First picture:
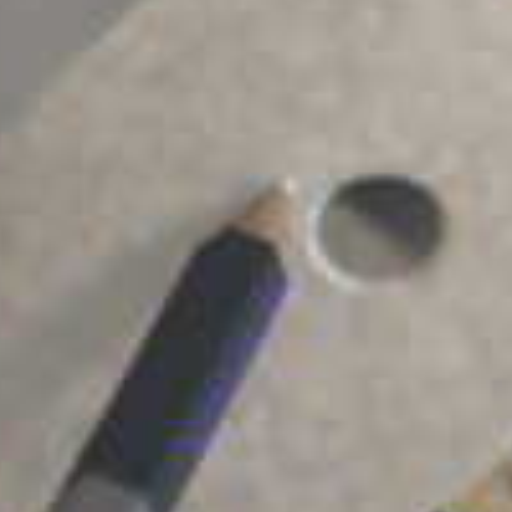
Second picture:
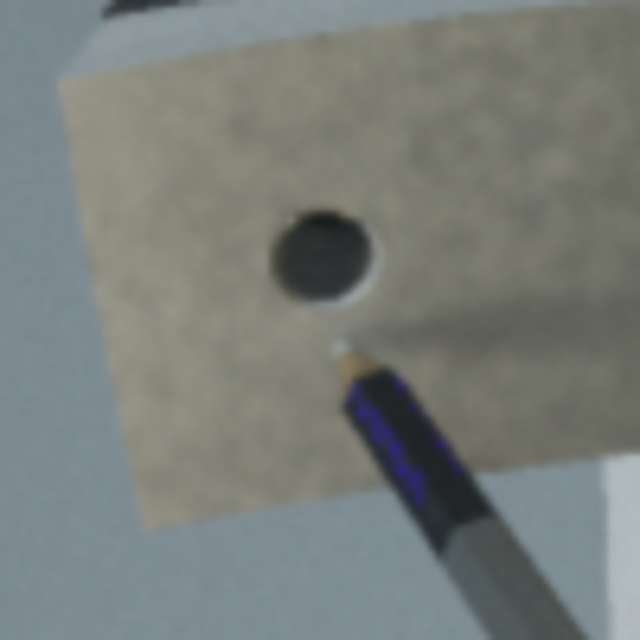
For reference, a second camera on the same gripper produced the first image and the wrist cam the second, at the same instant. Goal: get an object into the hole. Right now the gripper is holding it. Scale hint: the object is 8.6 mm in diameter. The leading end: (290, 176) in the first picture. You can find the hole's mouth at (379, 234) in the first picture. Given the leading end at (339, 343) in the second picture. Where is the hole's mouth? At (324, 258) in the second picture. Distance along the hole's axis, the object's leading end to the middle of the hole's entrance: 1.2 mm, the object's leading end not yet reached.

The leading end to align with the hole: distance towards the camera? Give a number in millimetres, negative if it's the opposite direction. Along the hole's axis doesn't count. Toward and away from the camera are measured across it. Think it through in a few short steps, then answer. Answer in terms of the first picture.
The first picture: leading end at (290, 176), hole at (379, 234)
The second picture: leading end at (339, 343), hole at (324, 258)
Let g be the gap along the axis, d the offset away from the first picture's camera, and s the offset to the right in the first picture
s ≈ -7.1 mm
In the first picture it looks -6.1 mm out along the axis: 0.57 g + 0.82 d + 0.02 s = -6.1
In the second picture it looks 10.3 mm out along the axis: 0.3 g - 0.85 d - 0.44 s = 10.3
Solving: g = 1.1 mm, d = -8.0 mm
Answer: -8.0
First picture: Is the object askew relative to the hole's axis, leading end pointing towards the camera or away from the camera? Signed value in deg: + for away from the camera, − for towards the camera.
-1
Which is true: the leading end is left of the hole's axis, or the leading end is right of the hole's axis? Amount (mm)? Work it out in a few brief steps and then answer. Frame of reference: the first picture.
Leading end at (290, 176), hole at (379, 234)
Gap along the axis ≈ 1.2 mm
Pushed straight in, it lands at (290, 169)
Its miss has a component of 79.3 px left
Scale that way ≈ 11.17 px/mm
Offset = 79.3 / 11.17 = 7.1 mm
Answer: Left, 7.1 mm
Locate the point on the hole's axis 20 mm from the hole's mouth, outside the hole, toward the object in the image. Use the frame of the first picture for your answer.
(400, 368)
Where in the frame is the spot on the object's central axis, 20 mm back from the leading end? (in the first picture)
(217, 314)
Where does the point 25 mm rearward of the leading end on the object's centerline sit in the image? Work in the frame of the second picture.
(409, 449)
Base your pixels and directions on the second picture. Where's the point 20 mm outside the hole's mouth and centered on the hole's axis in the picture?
(320, 312)
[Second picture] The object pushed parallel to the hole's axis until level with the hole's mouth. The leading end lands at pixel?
(339, 340)
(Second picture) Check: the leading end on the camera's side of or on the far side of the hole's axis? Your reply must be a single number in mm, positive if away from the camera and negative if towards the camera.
+10.5
